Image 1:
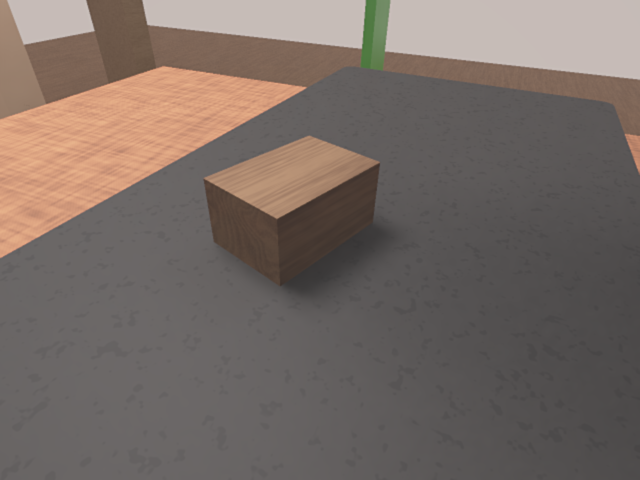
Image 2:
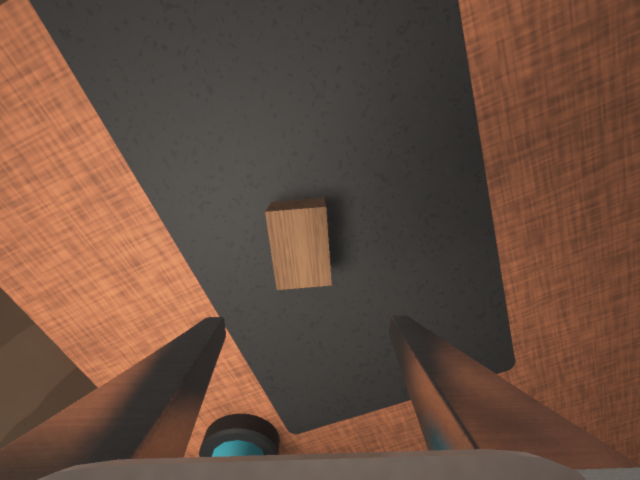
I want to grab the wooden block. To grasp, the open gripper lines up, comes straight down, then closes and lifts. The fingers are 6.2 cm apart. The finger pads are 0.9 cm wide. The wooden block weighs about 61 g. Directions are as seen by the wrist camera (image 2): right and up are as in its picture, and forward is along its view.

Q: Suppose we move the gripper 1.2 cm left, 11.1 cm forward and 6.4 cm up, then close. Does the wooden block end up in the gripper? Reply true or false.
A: false

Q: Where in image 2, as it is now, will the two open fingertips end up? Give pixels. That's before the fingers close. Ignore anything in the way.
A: (258, 198) and (338, 199)

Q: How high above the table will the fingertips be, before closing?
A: 2.1 cm

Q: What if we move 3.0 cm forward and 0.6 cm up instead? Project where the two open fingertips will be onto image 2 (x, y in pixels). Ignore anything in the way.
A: (246, 294) and (374, 293)

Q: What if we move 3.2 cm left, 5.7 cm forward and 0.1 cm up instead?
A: (203, 293) and (310, 293)
